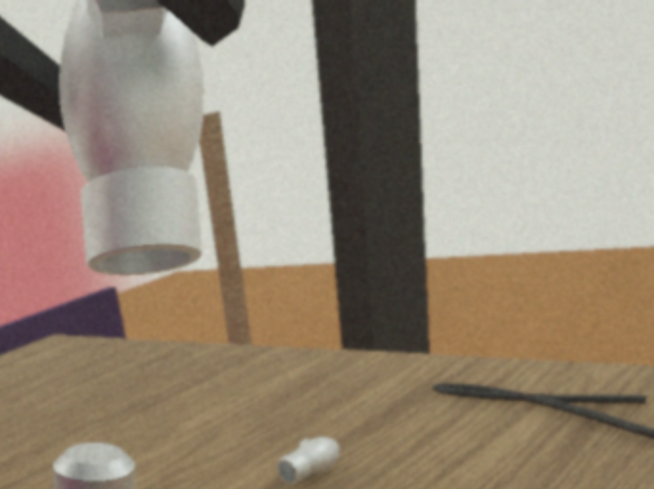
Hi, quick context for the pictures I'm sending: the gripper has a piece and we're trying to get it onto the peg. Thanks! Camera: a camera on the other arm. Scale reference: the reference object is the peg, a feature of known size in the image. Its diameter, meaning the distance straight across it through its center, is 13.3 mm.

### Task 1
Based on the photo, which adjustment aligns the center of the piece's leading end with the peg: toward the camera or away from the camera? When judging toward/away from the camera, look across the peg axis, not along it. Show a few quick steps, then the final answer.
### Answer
Leading end at x=144, y=262, peg at x=94, y=453
Gap along the axis ≈ 29.4 mm
Pushed straight on, it lands at x=140, y=440
Its miss has a component of 12.4 px away from the camera
Scale that way ≈ 2.14 px/mm
Offset = 12.4 / 2.14 = 5.8 mm
Answer: Toward

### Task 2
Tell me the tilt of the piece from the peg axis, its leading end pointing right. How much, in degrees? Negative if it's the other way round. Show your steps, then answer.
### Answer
Leading end at x=144, y=262
30 mm back along its center line: x=129, y=64
If it were straight, that would be at x=148, y=37
The difference has a component of 17.5 px left
At about 6.89 px/mm, that's 17.5 / 6.89 = 2.5 mm
Its tail end leans asin(2.5 / 30) = 5° that way, so its leading end points right
Answer: 5

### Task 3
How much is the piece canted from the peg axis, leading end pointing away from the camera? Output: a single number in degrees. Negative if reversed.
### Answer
-20

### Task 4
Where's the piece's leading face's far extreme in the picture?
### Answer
x=144, y=275

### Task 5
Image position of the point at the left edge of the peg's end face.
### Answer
x=65, y=452

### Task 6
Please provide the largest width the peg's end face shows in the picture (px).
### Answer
57

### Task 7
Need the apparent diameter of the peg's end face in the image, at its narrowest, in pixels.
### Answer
21
